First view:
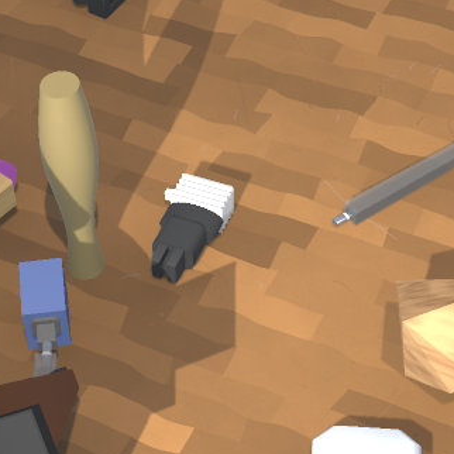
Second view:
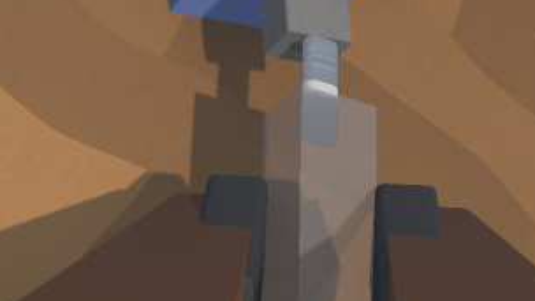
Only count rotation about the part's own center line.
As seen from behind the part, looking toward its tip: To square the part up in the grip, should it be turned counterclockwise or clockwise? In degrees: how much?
Counterclockwise, 30°
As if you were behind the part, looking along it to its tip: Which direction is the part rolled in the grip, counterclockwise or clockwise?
Clockwise
